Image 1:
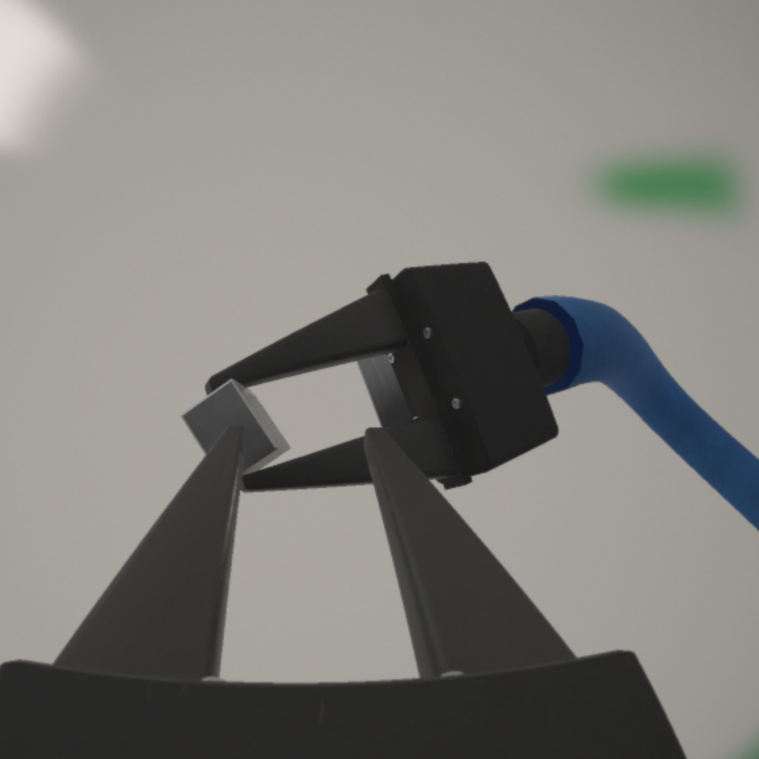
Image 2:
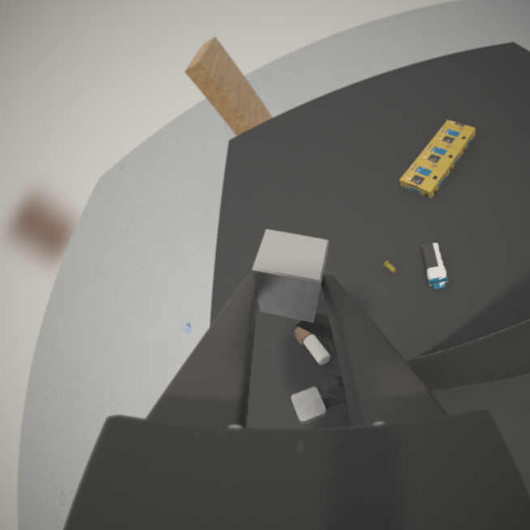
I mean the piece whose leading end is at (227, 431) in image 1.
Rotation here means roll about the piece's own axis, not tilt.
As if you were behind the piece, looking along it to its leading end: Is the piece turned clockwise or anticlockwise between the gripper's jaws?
clockwise

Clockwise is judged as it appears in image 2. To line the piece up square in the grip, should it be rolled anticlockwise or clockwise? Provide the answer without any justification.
anticlockwise

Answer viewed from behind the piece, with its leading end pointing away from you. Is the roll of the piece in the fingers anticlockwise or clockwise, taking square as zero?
clockwise

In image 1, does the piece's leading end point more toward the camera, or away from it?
toward
